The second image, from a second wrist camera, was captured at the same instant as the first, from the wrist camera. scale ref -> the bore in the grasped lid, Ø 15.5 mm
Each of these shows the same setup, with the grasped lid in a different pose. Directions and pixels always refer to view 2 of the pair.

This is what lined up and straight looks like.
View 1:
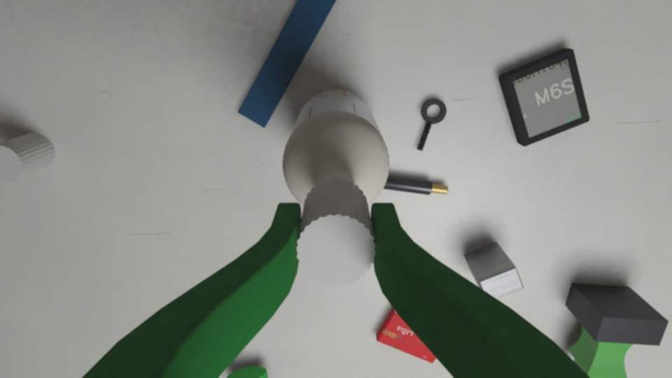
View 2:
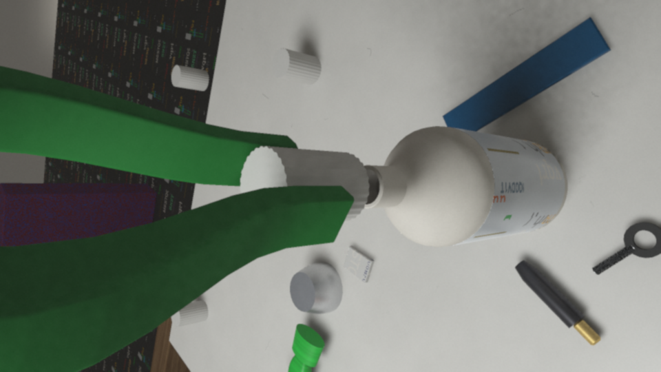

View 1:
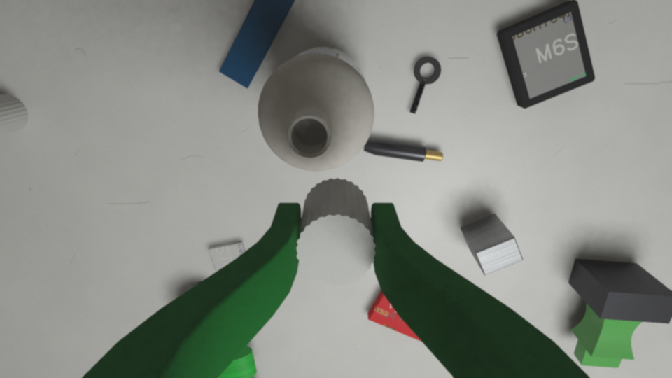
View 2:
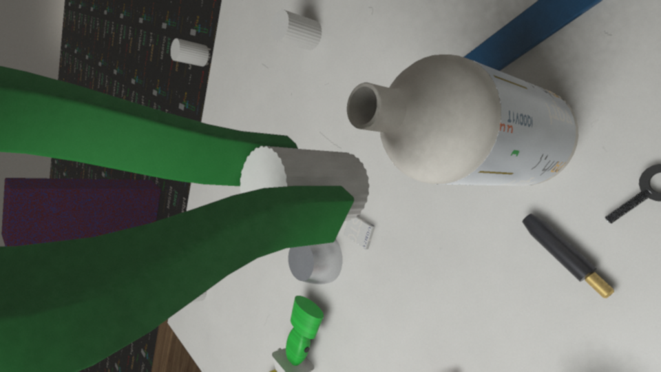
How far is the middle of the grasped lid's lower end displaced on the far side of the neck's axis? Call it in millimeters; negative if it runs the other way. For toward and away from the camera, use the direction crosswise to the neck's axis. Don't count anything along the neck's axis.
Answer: +3
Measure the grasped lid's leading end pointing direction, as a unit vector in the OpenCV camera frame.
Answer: [0.72, 0.00, 0.69]
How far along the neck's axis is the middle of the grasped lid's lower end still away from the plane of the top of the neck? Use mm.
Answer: 2 mm

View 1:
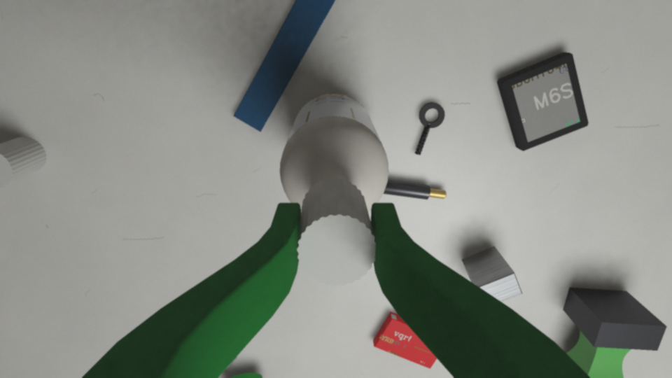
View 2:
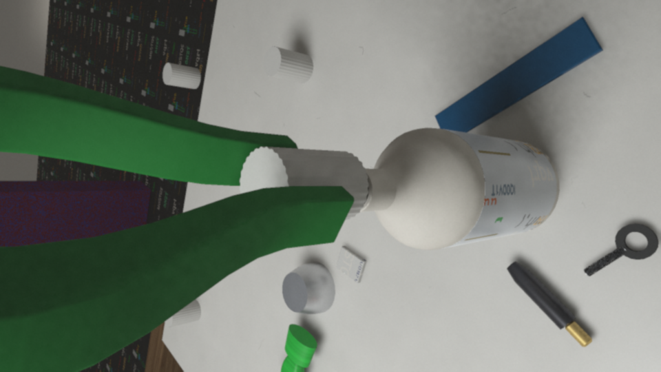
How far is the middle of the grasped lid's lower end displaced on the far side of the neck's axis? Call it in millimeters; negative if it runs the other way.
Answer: 0
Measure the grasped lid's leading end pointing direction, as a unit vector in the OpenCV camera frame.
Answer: [0.70, -0.02, 0.71]
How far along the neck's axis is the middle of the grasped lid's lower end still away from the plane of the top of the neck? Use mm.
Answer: 6 mm

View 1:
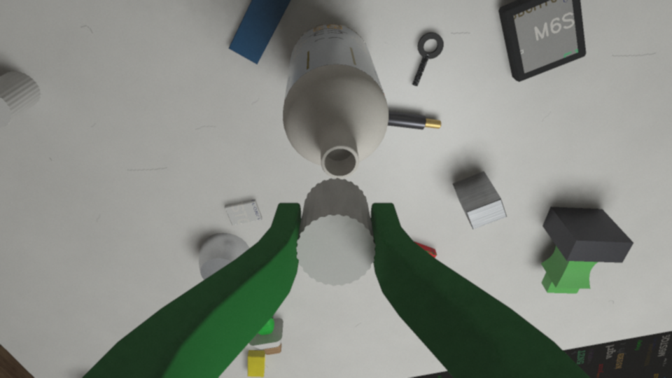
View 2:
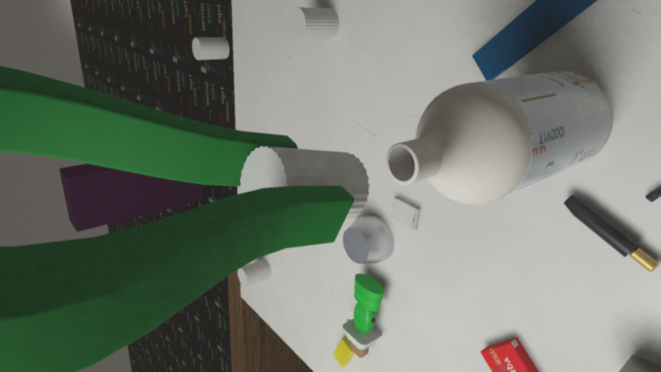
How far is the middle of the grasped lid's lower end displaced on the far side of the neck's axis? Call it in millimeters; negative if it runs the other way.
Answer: +5
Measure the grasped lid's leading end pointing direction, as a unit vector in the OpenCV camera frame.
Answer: [0.72, 0.00, 0.69]
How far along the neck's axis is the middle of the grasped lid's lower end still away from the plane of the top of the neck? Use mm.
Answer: 22 mm

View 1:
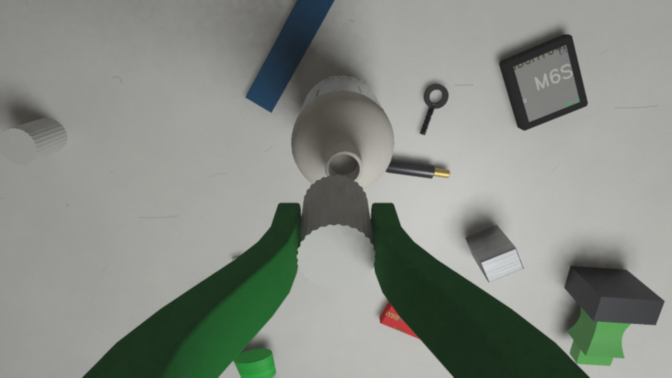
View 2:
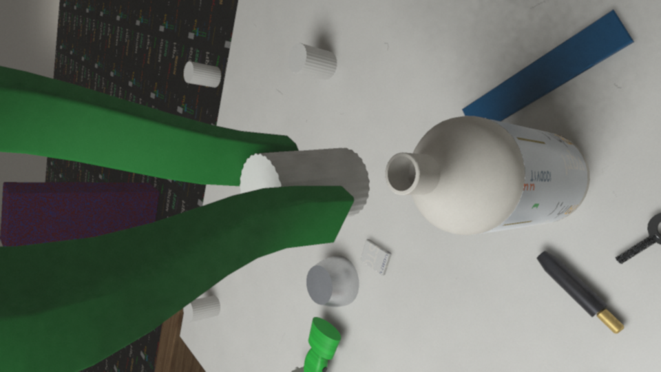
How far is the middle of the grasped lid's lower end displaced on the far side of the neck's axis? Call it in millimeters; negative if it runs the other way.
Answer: +6
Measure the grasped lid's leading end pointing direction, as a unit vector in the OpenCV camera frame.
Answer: [0.76, -0.11, 0.64]
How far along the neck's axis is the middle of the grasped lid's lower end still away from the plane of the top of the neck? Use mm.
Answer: 21 mm
